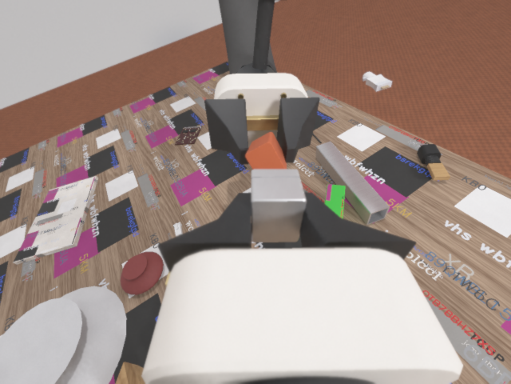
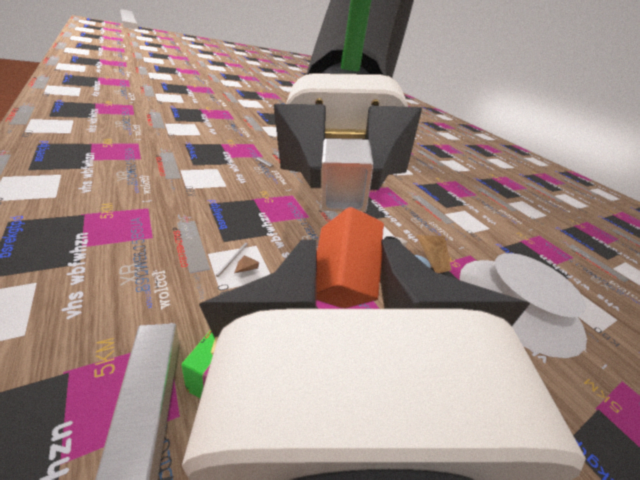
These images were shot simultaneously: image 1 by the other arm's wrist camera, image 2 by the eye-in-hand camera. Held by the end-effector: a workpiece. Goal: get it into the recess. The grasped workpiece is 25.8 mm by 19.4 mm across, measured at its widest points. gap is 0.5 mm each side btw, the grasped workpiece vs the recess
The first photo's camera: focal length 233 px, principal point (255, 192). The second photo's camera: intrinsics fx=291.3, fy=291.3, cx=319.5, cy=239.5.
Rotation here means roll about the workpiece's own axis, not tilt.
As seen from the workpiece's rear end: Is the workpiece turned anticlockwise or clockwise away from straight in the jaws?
Clockwise
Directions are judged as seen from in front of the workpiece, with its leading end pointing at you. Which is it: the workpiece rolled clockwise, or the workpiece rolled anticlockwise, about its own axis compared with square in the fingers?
Anticlockwise
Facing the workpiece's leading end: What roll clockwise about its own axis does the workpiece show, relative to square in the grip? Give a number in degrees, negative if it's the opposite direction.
-29
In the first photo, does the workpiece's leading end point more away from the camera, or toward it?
Toward
